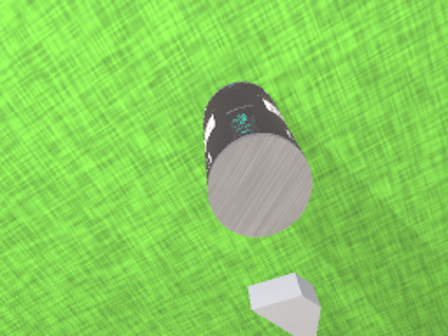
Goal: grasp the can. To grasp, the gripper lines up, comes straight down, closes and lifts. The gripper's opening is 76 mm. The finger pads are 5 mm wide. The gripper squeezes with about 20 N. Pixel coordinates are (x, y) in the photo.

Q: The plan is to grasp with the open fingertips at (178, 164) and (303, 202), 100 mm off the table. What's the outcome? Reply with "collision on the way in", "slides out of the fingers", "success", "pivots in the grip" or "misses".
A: success
